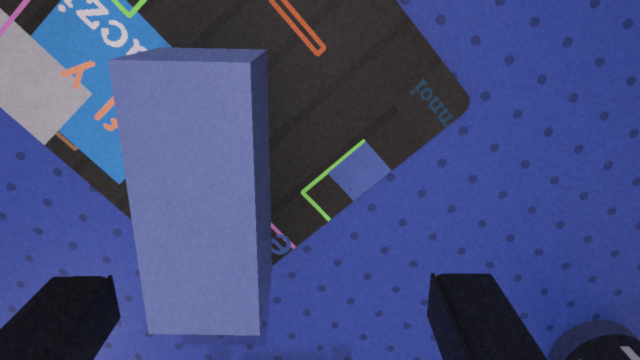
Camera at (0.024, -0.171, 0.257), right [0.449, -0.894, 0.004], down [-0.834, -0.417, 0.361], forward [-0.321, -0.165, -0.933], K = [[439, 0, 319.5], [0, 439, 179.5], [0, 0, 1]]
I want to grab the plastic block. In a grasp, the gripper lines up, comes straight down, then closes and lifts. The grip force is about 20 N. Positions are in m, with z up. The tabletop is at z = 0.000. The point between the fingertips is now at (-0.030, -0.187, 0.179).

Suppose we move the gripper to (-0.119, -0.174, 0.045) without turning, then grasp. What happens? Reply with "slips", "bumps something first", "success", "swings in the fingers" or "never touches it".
success

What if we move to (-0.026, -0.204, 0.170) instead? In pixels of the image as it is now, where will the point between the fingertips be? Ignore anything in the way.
(348, 283)

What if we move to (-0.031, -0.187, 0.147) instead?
(282, 228)

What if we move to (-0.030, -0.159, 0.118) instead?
(212, 152)
